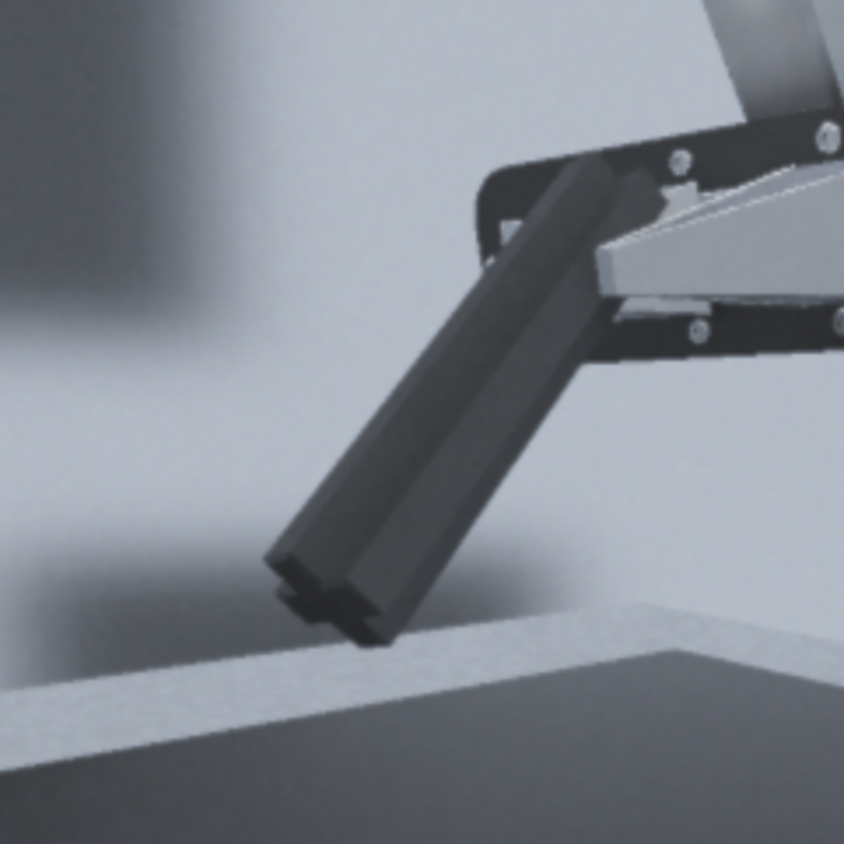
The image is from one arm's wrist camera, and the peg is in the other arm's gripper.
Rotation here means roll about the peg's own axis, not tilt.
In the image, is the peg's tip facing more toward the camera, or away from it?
Toward
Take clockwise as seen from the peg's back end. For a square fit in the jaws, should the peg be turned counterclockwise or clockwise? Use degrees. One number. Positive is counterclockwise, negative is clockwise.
13.5
